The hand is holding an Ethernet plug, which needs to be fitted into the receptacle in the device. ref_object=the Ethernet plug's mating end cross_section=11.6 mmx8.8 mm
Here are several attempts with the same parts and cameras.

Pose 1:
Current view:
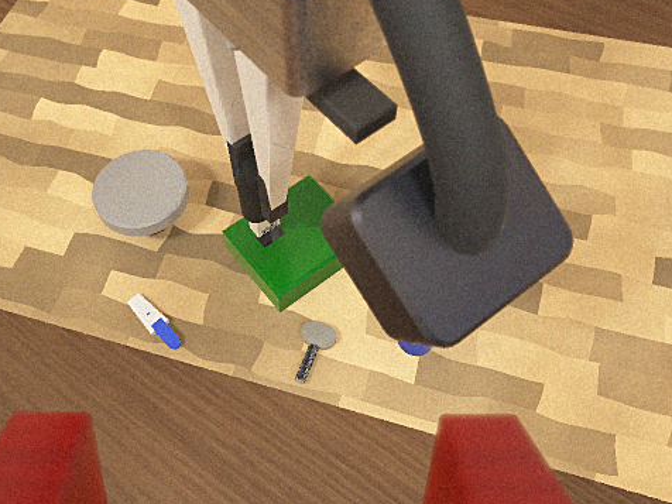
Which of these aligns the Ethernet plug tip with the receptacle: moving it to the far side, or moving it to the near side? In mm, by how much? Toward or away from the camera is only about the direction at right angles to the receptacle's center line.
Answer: 1 mm to the near side
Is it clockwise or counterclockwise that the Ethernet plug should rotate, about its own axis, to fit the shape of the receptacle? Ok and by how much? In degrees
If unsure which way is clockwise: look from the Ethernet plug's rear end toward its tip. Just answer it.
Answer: 0 degrees
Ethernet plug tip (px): (265, 225)
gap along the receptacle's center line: 8 mm

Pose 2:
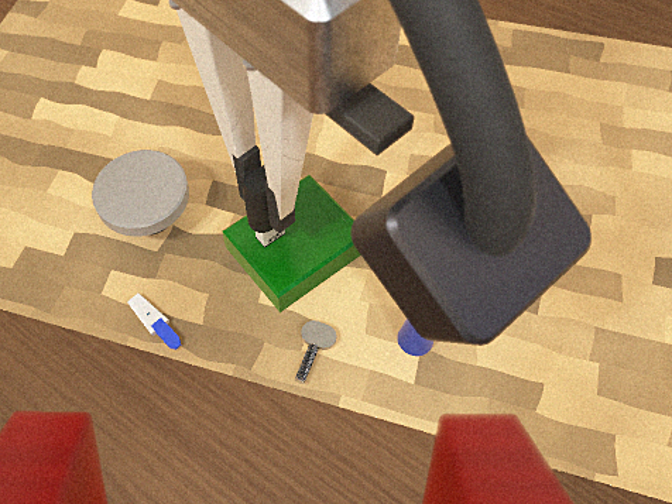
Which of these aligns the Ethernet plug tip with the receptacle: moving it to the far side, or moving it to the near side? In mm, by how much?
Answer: 0 mm
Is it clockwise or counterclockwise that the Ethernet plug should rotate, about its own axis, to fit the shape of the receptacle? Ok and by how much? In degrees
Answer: 0 degrees
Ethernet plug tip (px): (270, 235)
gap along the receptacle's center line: 1 mm

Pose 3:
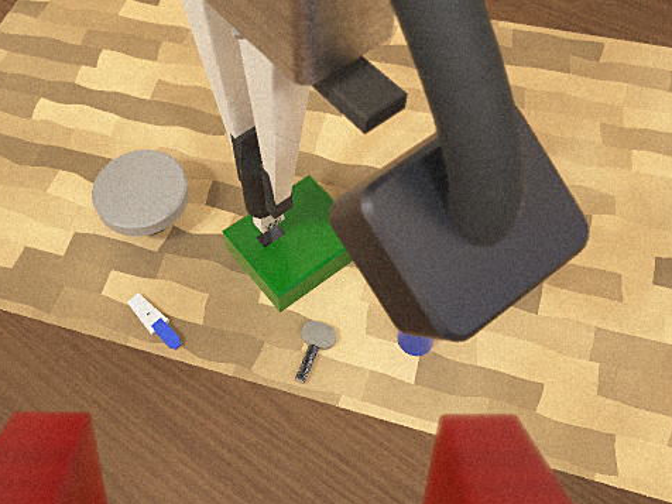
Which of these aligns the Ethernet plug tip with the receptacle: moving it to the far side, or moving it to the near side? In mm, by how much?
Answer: 0 mm
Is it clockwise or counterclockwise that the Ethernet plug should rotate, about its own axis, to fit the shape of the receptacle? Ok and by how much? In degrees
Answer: 0 degrees
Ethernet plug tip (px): (269, 221)
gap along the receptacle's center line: 12 mm

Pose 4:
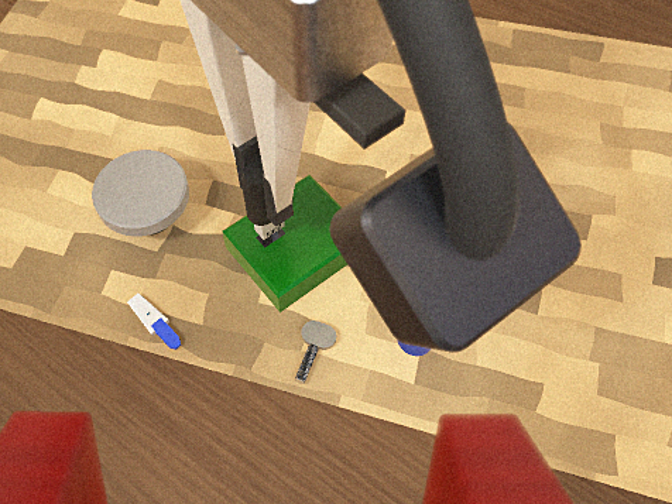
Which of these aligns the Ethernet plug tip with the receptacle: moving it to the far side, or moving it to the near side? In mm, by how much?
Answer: 0 mm
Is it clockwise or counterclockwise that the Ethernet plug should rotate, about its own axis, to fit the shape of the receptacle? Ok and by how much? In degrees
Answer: 0 degrees
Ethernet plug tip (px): (269, 228)
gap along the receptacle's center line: 6 mm

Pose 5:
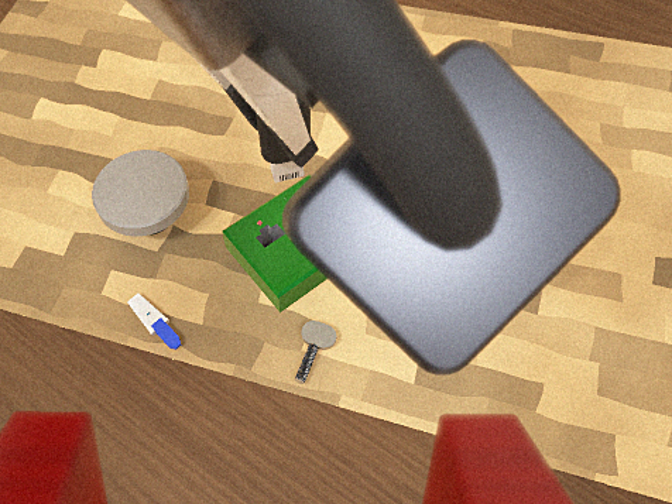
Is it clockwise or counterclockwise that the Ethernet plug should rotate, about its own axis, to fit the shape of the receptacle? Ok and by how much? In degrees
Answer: 23 degrees counterclockwise
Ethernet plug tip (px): (287, 173)
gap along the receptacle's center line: 46 mm

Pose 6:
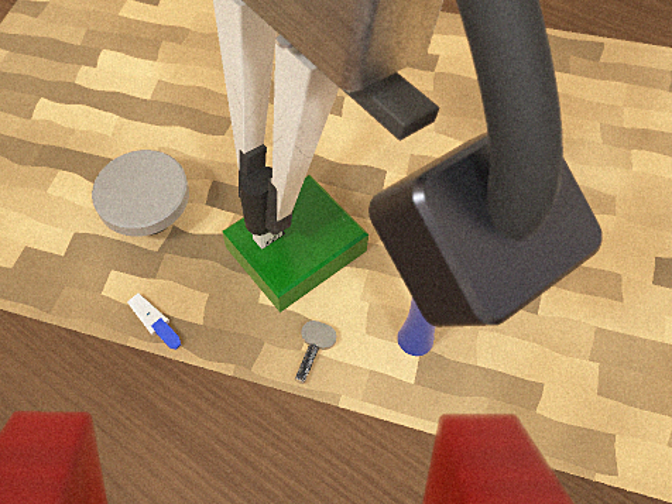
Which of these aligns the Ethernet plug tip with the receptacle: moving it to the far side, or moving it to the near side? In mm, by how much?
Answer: 1 mm to the far side
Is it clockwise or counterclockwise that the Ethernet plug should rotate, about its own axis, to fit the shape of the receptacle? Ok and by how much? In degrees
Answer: 0 degrees
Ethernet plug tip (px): (267, 237)
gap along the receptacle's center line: 0 mm

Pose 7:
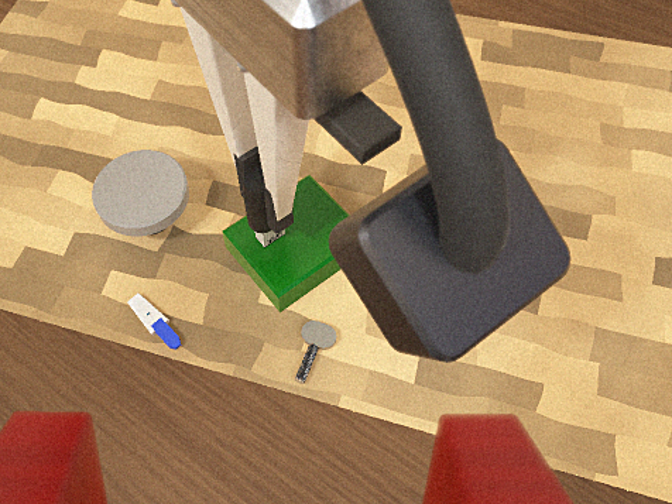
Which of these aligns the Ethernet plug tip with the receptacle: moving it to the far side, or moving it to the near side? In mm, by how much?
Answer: 0 mm
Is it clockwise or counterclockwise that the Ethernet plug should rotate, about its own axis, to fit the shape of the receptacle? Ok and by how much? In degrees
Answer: 0 degrees
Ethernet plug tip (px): (270, 235)
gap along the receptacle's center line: 0 mm

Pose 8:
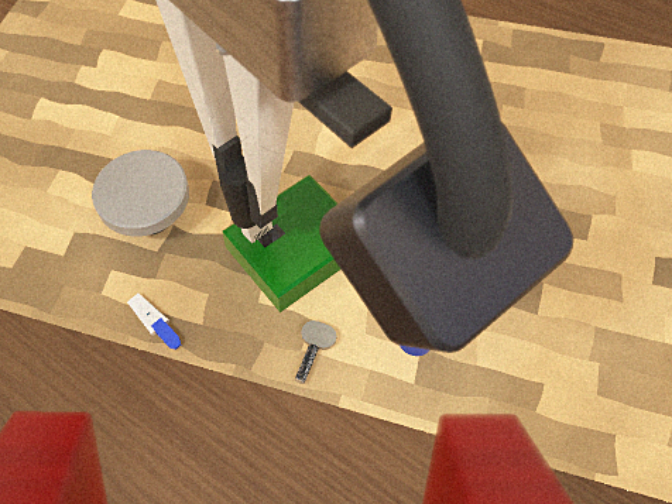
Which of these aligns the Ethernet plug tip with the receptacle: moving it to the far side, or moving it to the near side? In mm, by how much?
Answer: 3 mm to the far side
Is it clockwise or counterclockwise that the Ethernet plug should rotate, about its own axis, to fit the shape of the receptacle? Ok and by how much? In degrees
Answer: 3 degrees clockwise
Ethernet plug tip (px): (257, 231)
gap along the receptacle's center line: 10 mm
